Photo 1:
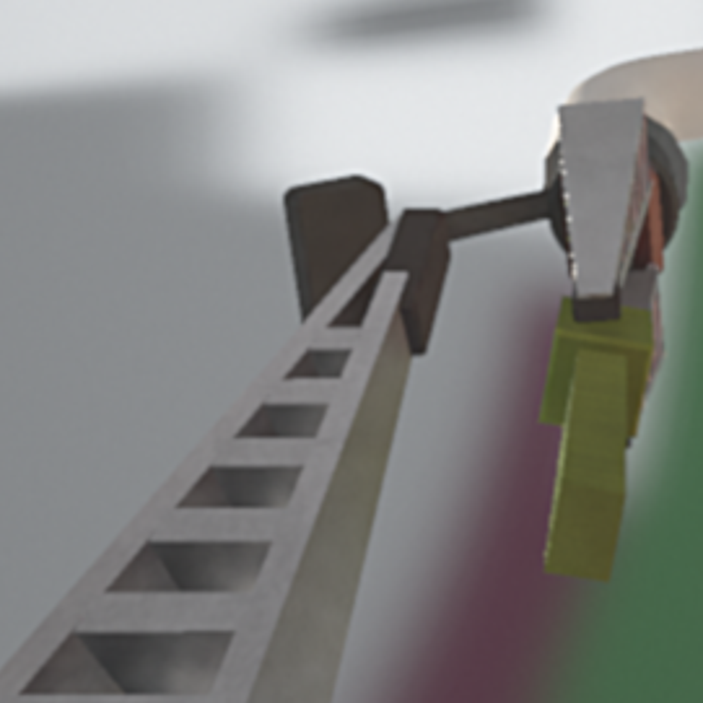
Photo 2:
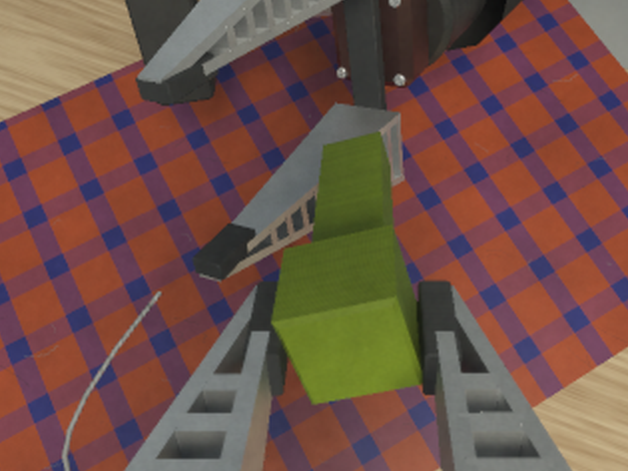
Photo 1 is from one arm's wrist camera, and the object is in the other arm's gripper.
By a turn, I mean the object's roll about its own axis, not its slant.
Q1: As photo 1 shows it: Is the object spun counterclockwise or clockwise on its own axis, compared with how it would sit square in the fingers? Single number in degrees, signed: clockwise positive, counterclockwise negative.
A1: 15
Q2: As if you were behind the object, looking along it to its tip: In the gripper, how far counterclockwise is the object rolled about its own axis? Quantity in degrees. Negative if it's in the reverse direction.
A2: 15
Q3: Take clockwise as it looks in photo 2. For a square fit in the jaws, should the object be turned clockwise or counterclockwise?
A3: Clockwise
